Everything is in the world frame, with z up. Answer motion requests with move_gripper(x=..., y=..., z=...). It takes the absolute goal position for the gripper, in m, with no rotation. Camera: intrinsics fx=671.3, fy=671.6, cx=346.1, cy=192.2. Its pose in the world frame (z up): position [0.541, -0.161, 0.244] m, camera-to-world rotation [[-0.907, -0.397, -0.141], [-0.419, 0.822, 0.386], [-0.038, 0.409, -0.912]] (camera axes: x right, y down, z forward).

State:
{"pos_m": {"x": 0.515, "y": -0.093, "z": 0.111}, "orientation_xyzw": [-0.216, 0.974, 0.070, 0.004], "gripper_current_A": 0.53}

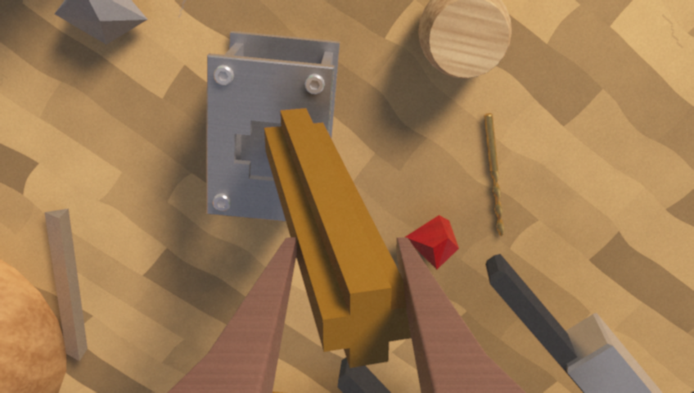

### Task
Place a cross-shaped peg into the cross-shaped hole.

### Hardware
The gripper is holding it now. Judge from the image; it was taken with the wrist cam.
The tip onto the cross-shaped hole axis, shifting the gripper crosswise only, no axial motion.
move_gripper(x=0.521, y=-0.079, z=0.111)
